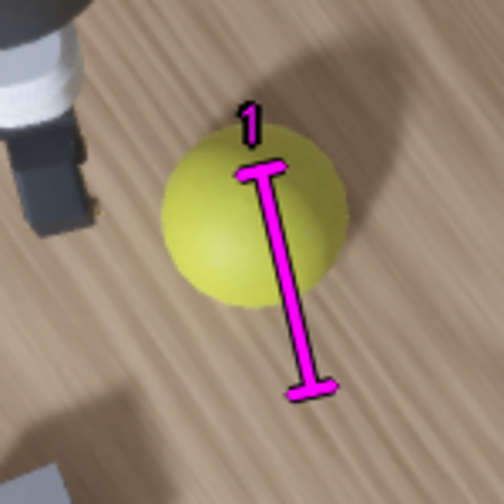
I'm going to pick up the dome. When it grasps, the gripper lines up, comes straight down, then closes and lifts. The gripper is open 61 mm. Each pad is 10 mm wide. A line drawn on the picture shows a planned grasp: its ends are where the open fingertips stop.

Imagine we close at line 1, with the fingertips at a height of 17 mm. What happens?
A finger hits the dome on the way in.
